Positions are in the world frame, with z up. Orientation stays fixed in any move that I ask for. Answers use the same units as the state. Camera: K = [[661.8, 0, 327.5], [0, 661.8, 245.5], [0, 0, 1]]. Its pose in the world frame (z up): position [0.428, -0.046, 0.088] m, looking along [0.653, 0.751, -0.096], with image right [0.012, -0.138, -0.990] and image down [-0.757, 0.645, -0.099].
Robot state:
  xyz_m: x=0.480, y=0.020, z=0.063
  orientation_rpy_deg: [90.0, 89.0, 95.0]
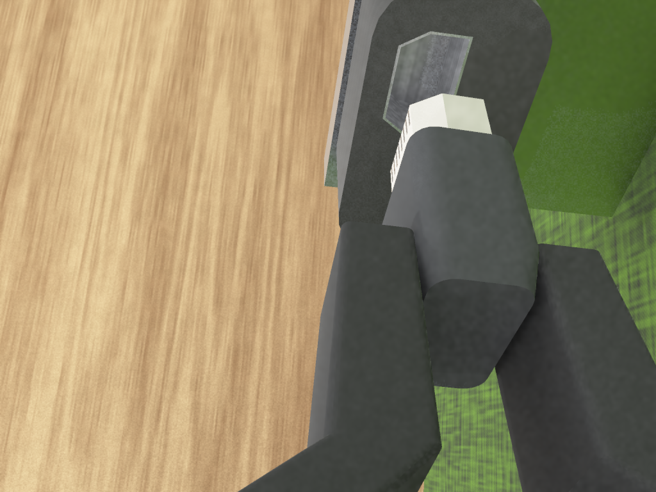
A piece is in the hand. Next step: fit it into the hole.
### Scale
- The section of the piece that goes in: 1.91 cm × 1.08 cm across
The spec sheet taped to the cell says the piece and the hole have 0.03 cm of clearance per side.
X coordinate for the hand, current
0.480

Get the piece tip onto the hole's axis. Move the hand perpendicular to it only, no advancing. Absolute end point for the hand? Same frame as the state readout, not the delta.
x=0.480, y=0.018, z=0.063
